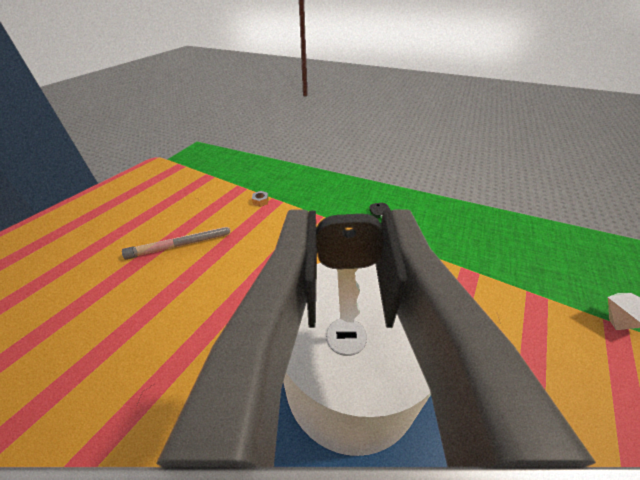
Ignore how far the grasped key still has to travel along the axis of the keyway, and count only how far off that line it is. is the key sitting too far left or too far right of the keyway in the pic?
too far right
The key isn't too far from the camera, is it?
No, it isn't.
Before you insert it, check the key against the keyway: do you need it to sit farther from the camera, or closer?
Farther
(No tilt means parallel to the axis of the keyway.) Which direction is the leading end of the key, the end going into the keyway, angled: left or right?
right
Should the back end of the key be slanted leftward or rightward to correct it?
It should be slanted rightward.
